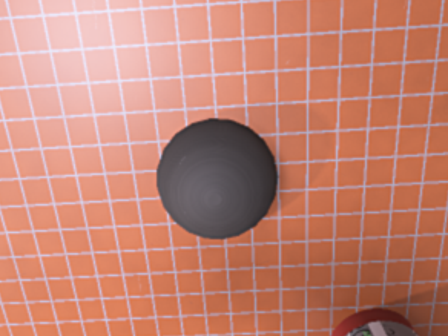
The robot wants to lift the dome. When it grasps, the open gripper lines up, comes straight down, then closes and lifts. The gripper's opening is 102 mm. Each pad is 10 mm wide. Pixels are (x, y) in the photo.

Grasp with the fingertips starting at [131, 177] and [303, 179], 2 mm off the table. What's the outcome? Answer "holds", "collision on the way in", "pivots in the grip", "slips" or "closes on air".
holds
